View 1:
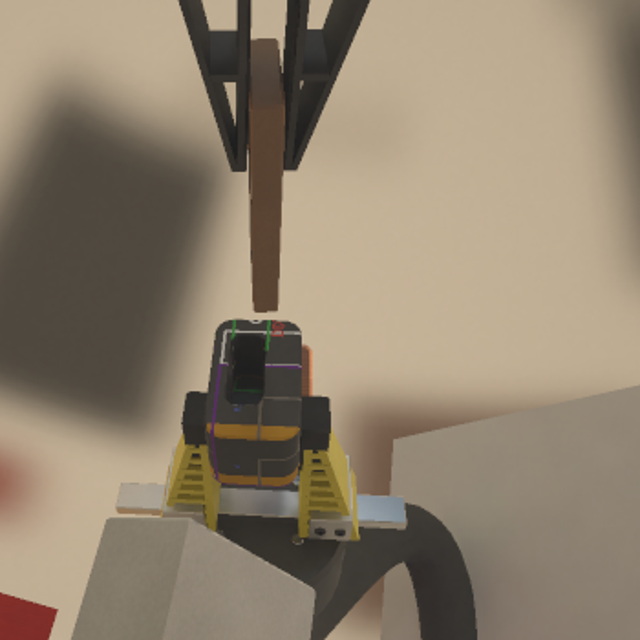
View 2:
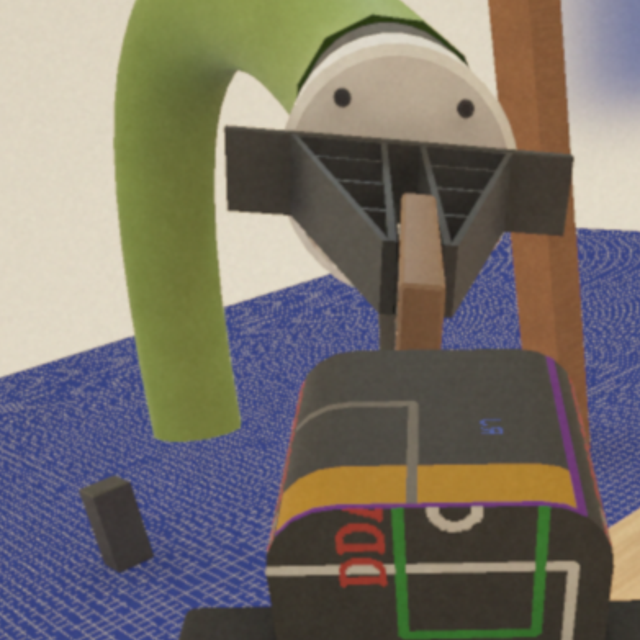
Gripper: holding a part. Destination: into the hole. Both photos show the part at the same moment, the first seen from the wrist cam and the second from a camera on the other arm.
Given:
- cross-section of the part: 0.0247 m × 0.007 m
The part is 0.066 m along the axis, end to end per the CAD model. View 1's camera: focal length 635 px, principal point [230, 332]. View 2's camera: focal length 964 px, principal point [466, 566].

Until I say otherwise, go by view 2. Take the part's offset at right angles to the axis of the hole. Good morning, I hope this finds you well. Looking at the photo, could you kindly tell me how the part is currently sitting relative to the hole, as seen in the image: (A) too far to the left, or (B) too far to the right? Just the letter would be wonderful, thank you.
A

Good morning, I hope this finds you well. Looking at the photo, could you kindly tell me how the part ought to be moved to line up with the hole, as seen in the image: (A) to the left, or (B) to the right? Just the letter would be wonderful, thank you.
B

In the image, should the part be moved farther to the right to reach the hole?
Yes

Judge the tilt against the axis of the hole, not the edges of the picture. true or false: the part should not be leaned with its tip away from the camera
false

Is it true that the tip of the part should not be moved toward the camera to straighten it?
Yes

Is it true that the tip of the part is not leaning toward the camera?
No
